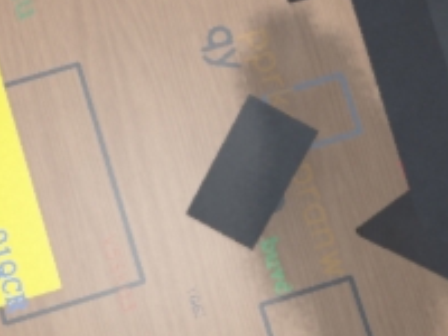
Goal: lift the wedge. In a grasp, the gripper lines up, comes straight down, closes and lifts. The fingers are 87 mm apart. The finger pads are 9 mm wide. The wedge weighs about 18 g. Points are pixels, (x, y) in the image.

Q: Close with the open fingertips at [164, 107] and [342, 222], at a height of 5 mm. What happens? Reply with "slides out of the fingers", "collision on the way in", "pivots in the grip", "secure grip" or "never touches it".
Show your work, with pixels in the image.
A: Way in: clear.
The fingers overlap it by 11 mm from their tips.
Width at the pads: 31 mm
Once gripped, the pads press on it head-on.
Weight: about 18 g
Center of mass: [257, 161], 2 mm horizontally from the middle of where it's gripped
The pads can hold that.
Answer: secure grip
